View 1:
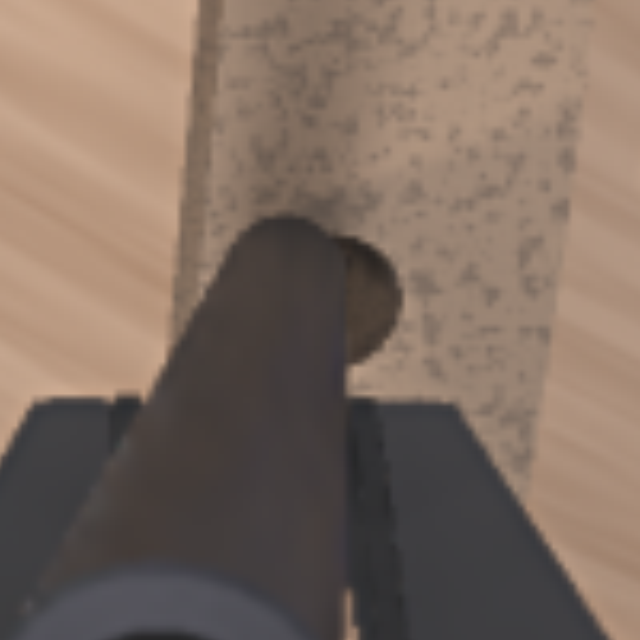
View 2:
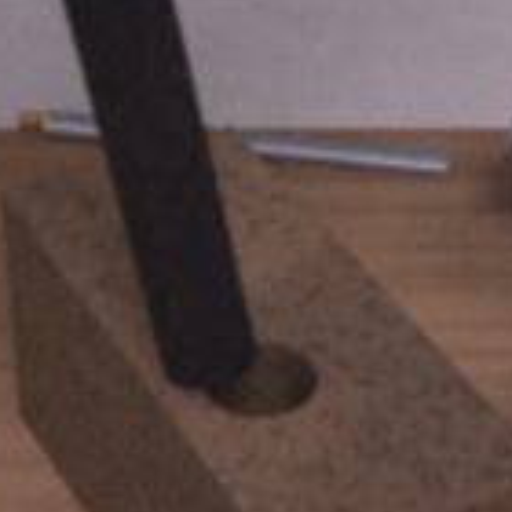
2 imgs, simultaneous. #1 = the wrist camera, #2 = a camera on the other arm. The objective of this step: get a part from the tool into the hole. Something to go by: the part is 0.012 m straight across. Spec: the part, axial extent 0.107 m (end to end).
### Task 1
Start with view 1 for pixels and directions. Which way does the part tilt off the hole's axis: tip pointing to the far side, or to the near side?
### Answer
far side

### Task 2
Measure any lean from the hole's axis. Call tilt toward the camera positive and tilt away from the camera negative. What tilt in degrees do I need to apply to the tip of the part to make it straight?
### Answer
+13°

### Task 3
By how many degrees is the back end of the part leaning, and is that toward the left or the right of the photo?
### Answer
4°, toward the left.

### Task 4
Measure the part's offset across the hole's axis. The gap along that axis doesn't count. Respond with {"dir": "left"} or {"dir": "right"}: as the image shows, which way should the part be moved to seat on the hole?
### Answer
{"dir": "right"}

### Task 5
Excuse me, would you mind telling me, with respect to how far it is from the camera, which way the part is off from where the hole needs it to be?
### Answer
Too near the camera
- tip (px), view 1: (284, 276)
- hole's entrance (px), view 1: (329, 304)
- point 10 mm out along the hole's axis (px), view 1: (342, 340)
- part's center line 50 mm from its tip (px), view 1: (256, 383)
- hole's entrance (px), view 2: (259, 379)
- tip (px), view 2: (210, 360)
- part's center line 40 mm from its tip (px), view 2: (137, 72)
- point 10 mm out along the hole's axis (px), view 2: (260, 315)
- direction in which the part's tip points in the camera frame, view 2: [0.21, 0.78, 0.59]
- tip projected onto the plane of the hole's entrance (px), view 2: (210, 374)
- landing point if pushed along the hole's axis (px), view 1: (281, 268)

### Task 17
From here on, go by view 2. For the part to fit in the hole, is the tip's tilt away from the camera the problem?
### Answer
No
